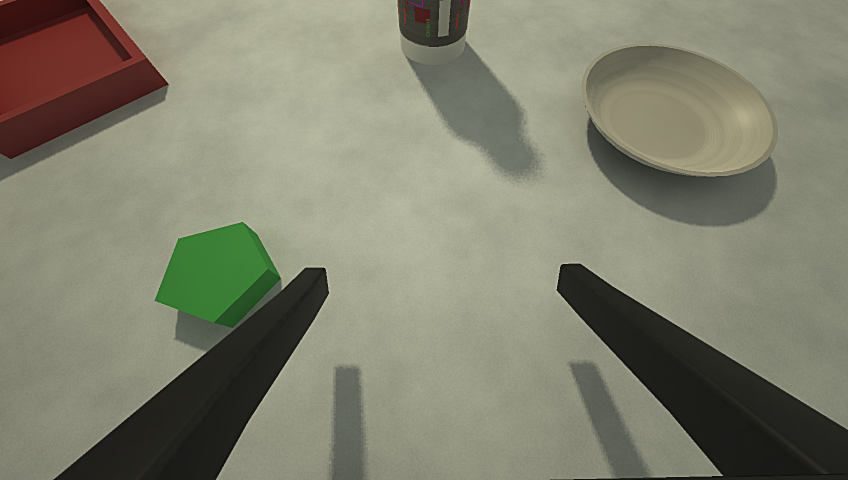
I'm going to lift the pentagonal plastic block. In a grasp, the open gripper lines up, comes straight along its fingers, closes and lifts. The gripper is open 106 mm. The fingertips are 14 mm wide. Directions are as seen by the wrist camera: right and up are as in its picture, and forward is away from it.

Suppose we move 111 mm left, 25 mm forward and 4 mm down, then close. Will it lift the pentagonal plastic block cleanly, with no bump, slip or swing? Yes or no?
Yes

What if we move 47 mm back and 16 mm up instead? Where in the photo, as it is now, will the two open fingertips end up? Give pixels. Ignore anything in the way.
(278, 248) and (627, 243)

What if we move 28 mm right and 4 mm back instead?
(388, 282) and (625, 279)

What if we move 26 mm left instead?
(271, 281) and (503, 278)
